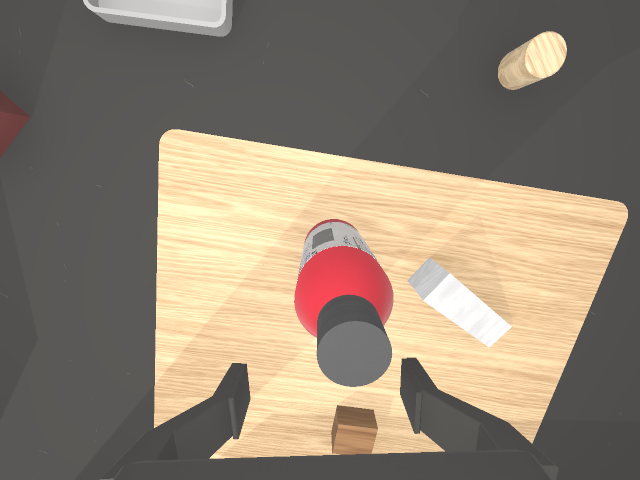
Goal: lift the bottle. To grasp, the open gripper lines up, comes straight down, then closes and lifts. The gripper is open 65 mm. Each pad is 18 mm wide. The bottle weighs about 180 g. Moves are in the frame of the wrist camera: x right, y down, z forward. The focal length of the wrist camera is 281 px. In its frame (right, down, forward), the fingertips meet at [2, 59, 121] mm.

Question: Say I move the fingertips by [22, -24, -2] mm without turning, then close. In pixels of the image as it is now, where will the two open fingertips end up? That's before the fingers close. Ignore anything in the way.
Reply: [300, 326] and [454, 321]

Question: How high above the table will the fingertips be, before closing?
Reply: 131 mm

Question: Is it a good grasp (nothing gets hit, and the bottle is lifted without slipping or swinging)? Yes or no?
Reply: Yes

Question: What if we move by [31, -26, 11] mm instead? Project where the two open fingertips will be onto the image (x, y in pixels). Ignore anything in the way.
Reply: [320, 313] and [459, 308]

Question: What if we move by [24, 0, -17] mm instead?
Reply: [301, 404] and [478, 399]

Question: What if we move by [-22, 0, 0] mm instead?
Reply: [197, 380] and [348, 376]

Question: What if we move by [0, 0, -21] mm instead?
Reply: [233, 410] and [417, 405]
